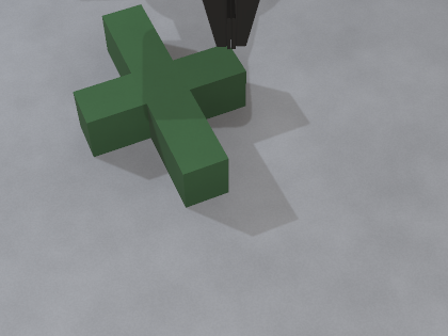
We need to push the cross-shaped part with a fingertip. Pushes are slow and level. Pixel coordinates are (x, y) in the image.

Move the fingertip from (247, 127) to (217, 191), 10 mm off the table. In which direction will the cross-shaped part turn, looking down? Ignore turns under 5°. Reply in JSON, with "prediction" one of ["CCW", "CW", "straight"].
{"prediction": "CW"}
